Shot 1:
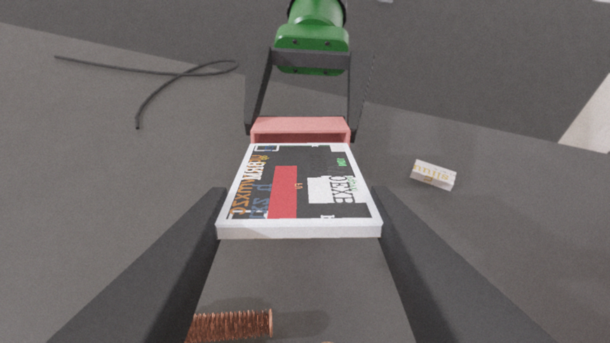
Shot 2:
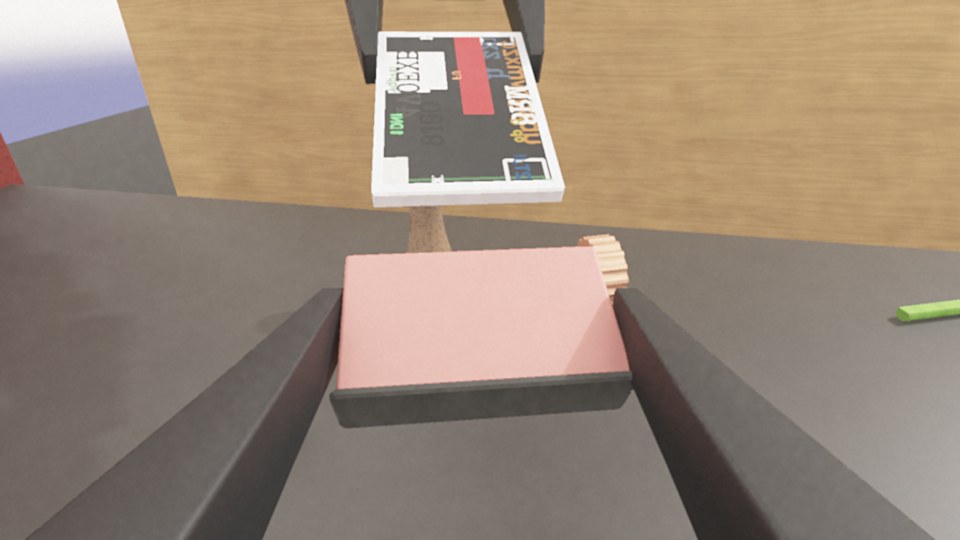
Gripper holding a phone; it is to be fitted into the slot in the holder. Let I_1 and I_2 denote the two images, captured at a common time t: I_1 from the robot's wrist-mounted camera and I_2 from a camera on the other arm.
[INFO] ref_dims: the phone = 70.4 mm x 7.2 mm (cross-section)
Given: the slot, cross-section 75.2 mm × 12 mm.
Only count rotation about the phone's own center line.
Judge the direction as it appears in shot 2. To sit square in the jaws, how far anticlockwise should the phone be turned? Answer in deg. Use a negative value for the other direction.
0
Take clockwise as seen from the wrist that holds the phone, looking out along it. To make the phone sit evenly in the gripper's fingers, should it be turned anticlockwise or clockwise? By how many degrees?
0 deg
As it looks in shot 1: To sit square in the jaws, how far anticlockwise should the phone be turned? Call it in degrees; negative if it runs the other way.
0
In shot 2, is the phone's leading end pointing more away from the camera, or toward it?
Toward
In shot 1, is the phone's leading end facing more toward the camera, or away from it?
Away
